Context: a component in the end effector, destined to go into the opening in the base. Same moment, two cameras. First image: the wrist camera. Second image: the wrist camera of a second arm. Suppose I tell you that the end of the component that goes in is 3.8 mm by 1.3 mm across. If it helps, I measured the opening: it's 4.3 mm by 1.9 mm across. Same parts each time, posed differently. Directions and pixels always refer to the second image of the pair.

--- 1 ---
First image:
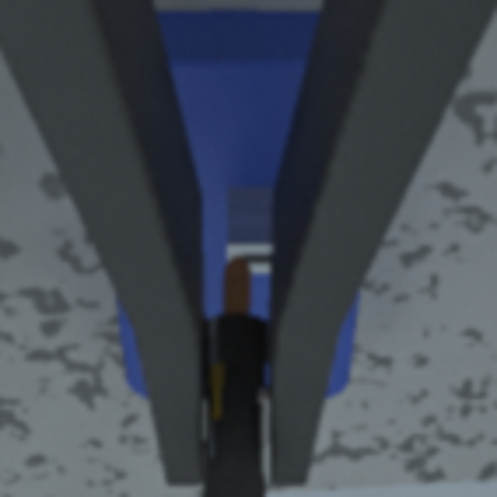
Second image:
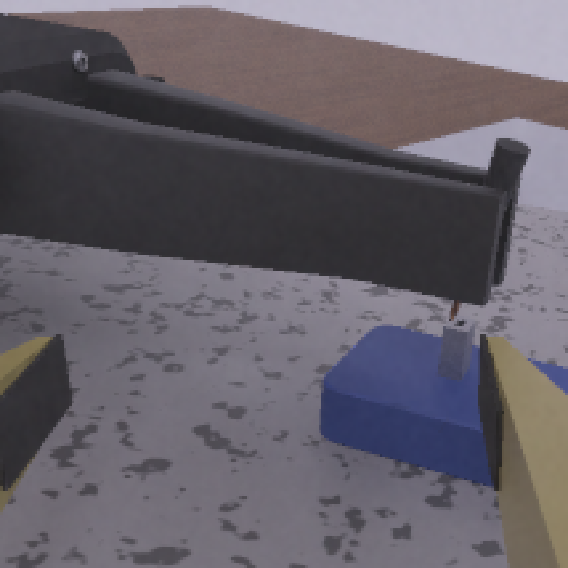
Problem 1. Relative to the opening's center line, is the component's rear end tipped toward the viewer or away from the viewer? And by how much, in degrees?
Toward, 3°

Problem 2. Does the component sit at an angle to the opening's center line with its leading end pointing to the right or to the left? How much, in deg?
Left, 10°

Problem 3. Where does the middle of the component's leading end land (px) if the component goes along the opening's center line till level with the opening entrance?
(450, 325)

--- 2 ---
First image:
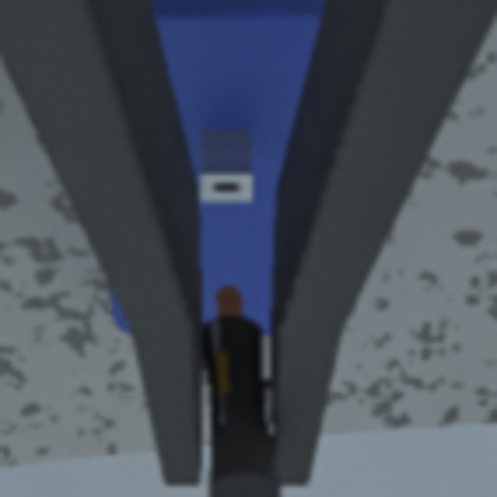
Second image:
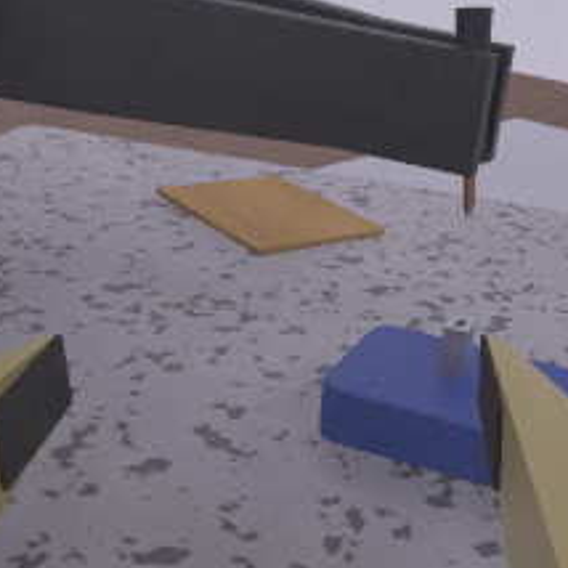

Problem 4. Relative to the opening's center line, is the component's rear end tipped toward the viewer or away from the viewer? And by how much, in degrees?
Away, 4°

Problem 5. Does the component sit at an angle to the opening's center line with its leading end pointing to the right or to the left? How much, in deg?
Right, 7°

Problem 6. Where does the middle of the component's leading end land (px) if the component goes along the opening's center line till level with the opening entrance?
(453, 320)

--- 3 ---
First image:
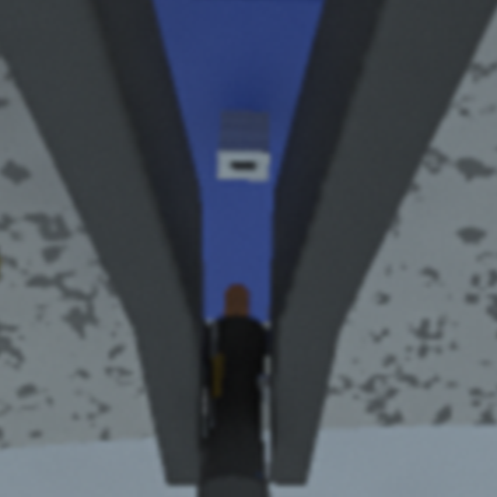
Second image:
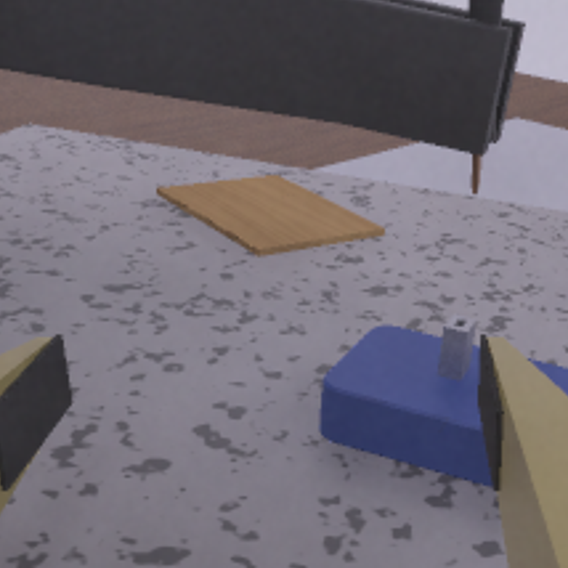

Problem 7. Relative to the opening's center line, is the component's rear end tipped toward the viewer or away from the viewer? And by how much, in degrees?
Away, 1°

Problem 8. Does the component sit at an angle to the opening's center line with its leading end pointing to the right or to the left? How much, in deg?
Right, 5°

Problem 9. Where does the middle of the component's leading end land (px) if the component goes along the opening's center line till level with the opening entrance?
(456, 323)

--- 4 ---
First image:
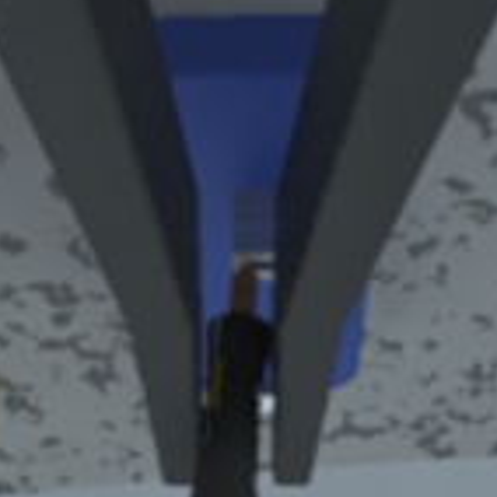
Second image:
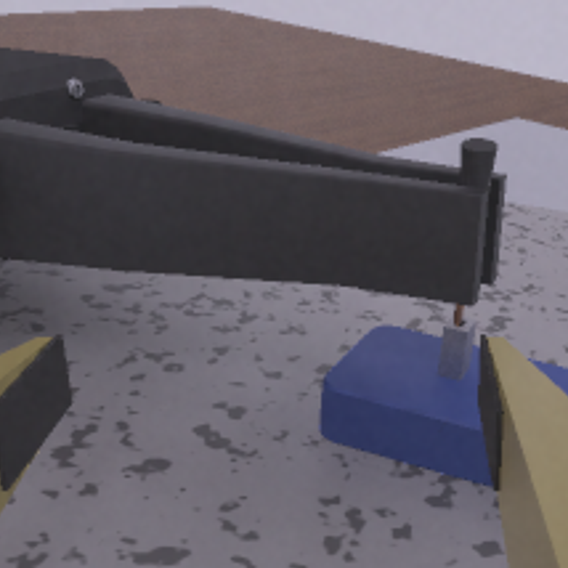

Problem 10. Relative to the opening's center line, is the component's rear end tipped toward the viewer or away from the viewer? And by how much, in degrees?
Toward, 4°

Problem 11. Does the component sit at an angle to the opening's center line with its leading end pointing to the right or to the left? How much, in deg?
Right, 1°

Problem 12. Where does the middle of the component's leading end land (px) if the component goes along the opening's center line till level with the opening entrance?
(457, 326)
